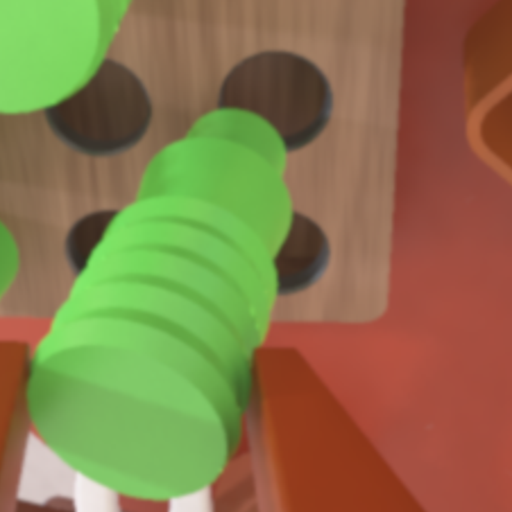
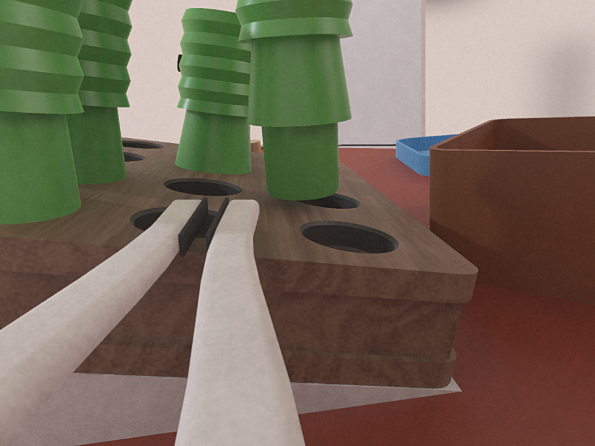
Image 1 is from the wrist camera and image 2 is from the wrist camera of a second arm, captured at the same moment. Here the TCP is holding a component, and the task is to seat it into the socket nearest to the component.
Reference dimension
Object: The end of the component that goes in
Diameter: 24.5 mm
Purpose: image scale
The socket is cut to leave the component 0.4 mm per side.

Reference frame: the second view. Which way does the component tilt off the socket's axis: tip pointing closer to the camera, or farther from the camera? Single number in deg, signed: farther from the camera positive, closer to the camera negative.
4.1
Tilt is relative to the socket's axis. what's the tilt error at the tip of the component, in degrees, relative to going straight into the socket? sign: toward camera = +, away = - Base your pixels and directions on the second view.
-4.1°
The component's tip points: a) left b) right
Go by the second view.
b
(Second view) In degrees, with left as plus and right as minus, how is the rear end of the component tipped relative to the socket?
+9.9°
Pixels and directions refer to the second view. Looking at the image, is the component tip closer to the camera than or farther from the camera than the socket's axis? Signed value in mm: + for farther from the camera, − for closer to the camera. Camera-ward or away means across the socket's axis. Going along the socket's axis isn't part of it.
-12
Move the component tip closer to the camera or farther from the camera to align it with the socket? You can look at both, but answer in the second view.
Farther
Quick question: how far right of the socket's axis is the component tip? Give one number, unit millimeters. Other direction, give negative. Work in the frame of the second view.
-8
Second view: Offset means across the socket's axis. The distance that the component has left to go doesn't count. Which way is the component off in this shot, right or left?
It's off to the left.
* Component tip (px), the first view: (235, 152)
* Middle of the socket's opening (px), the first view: (274, 103)
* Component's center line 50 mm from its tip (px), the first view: (183, 280)
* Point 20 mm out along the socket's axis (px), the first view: (277, 140)
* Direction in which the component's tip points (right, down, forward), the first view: [0.30, -0.46, 0.84]
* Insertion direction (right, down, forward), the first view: [0.13, -0.42, 0.90]
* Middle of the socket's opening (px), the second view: (323, 198)
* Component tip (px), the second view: (302, 190)
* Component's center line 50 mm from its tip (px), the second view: (295, 30)
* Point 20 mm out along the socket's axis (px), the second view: (331, 144)
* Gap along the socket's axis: 4 mm
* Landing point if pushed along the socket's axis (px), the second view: (301, 203)
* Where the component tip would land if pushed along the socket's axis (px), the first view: (236, 143)
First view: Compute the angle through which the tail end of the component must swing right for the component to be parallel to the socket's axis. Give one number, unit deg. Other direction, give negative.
10.4
